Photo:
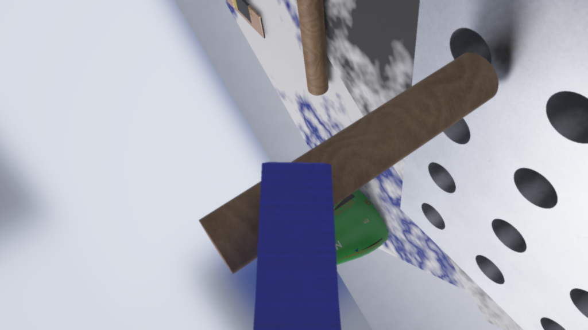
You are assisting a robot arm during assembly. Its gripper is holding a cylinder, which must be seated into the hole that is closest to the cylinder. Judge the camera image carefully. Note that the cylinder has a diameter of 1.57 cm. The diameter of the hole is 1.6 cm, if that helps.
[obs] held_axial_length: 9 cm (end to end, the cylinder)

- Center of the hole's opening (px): [469, 52]
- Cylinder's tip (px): [476, 77]
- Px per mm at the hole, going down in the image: 3.3
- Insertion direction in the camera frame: [0.81, -0.53, 0.23]
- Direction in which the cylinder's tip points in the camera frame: [0.82, -0.52, 0.26]
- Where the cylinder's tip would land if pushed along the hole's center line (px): [486, 69]
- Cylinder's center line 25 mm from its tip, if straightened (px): [412, 119]

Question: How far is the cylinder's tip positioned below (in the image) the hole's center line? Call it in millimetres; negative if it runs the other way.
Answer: +7

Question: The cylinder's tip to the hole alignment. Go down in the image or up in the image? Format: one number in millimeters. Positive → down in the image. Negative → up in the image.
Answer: -7

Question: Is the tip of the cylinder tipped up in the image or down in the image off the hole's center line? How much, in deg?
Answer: Down, 1 deg

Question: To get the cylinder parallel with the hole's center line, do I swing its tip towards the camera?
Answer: Yes

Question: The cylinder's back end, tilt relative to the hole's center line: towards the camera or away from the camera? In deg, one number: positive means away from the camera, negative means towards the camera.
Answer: -2

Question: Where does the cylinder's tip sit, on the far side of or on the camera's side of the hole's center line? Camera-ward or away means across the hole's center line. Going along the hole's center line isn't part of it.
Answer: Camera's side

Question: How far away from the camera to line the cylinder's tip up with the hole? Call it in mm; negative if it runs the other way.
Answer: +2
